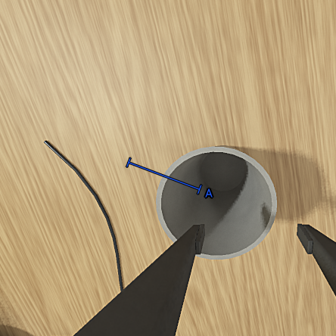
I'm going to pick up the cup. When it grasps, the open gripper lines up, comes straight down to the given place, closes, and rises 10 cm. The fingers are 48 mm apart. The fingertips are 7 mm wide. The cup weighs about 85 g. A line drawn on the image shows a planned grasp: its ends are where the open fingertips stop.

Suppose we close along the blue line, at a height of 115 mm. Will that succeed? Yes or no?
No
